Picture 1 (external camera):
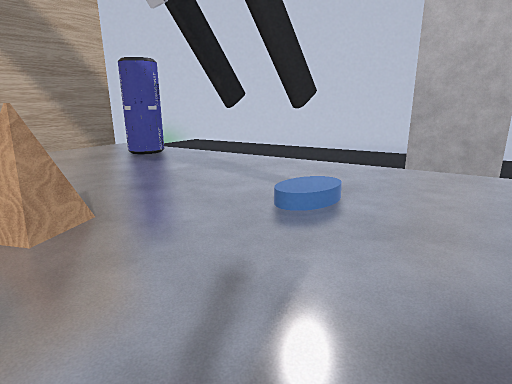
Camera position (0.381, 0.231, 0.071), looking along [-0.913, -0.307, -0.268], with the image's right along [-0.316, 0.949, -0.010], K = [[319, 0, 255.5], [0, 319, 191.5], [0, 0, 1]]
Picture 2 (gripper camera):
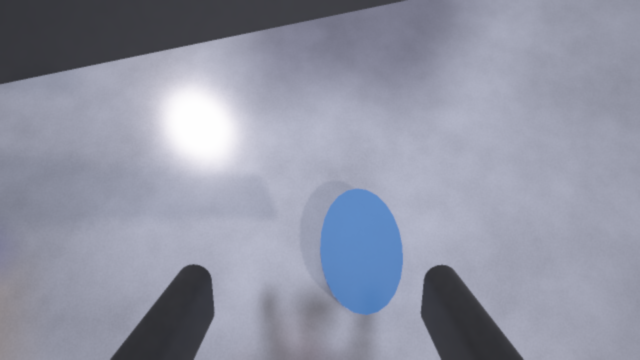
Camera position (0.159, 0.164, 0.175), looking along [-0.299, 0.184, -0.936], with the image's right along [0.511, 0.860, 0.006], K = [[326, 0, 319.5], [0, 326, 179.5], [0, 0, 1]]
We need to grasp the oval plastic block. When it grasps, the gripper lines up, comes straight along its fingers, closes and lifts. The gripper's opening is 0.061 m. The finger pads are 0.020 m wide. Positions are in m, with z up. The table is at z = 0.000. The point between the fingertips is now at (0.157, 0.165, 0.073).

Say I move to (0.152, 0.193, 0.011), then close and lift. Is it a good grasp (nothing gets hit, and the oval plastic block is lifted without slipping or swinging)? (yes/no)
yes
